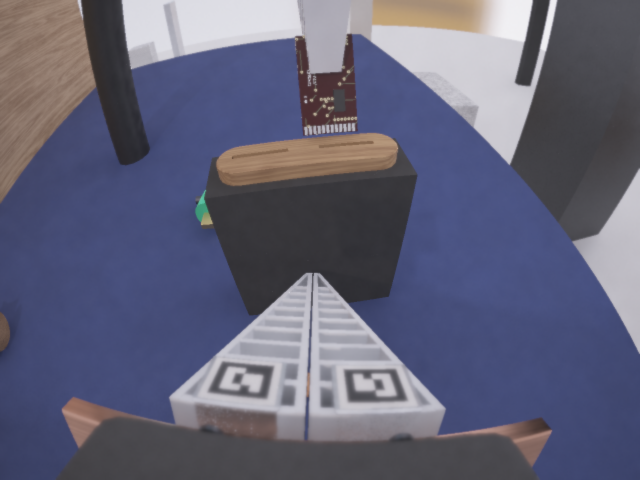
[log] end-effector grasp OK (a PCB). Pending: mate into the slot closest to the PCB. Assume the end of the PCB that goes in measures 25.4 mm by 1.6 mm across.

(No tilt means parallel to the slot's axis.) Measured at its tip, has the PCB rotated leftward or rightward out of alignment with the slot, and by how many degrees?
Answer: Rightward, 4°
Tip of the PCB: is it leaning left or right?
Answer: Right.
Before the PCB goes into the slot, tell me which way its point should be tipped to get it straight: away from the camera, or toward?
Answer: Away
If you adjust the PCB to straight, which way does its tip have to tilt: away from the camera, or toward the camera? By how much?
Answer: Away from the camera, 21 degrees
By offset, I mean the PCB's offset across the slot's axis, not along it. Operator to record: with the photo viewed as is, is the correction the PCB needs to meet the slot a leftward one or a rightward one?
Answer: Rightward
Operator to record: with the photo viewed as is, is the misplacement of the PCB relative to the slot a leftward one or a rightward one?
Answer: Leftward
